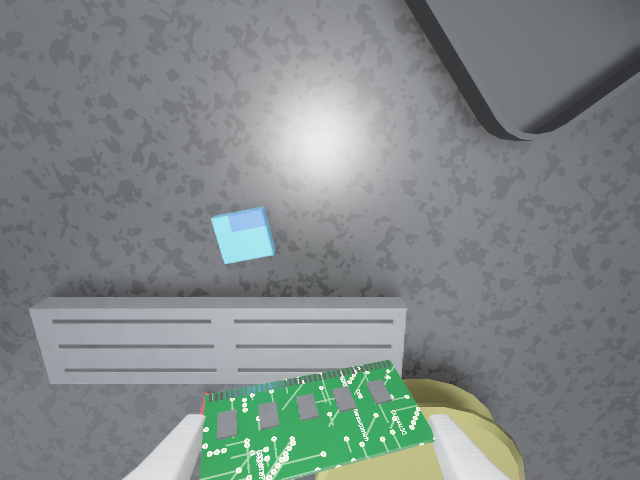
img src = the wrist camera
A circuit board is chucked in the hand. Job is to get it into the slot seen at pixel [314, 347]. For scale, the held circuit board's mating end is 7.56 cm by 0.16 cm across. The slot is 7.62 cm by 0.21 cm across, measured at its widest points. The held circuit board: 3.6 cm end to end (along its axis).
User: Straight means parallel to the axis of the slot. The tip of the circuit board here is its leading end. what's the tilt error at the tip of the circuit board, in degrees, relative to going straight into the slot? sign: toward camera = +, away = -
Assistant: +7°
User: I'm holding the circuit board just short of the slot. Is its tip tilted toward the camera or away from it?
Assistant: Toward the camera.
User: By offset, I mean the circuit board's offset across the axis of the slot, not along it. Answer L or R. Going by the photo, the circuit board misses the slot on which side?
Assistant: L
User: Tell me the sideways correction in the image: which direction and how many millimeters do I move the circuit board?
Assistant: Right, 3.9 mm
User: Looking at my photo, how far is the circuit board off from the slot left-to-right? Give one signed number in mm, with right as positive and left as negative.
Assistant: -3.9 mm
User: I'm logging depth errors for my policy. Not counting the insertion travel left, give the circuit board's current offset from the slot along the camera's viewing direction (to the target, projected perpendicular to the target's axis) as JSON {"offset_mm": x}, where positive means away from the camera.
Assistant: {"offset_mm": -5.2}
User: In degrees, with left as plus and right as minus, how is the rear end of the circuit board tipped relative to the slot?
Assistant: -15°
